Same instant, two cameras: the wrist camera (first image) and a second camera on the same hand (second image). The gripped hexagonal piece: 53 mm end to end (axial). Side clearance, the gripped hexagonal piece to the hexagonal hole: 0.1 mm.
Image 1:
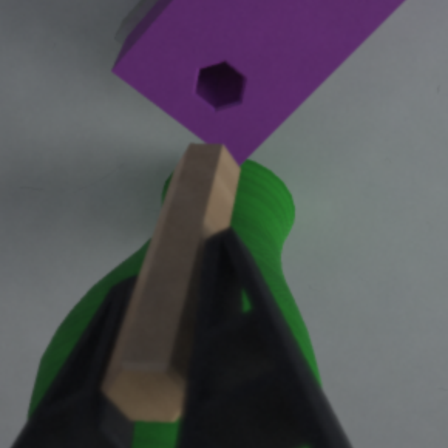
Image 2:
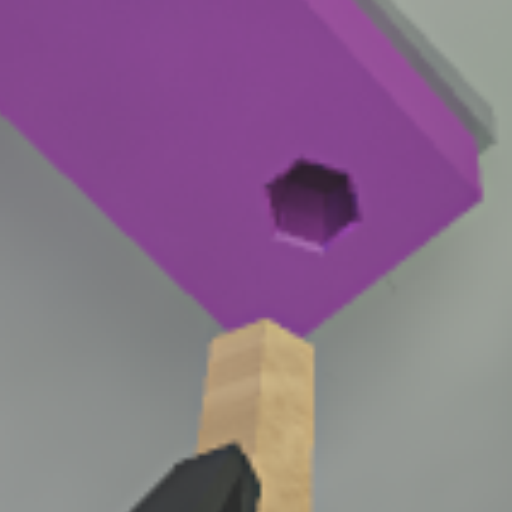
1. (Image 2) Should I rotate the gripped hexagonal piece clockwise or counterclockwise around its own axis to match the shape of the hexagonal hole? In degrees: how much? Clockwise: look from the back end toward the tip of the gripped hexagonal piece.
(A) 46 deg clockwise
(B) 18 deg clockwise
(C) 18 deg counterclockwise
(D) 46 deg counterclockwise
C
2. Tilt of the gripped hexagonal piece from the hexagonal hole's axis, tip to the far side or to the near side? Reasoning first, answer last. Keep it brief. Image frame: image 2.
Tip at [261, 363]
10 mm back along its center line: [257, 422]
If it were straight, that would be at [252, 414]
The difference has a component of 7.4 px to the far side
At about 8.82 px/mm, that's 7.4 / 8.82 = 0.8 mm
Its back end leans asin(0.8 / 10) = 5° that way, so its tip points to the near side
Final answer: near side
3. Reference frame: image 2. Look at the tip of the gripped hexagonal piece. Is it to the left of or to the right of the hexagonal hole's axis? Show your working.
Tip at [261, 363], hexagonal hole at [311, 205]
Gap along the axis ≈ 42.0 mm
Pushed straight in, it lands at [292, 203]
Its miss has a component of 19.8 px left
Scale that way ≈ 7.75 px/mm
Offset = 19.8 / 7.75 = 2.6 mm
Final answer: left
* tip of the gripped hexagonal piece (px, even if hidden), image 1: [208, 165]
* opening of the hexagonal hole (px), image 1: [219, 86]
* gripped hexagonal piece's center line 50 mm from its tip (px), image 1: [152, 377]
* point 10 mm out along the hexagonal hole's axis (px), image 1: [217, 104]
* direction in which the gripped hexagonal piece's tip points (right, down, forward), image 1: [0.07, -0.49, 0.87]
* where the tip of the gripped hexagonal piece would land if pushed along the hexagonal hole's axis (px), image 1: [219, 76]
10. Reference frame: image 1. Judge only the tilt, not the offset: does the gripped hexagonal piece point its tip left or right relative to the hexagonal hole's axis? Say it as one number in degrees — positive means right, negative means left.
4
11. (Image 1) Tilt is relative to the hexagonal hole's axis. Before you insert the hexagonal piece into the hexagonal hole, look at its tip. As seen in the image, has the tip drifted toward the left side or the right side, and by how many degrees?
The right side, 4 degrees
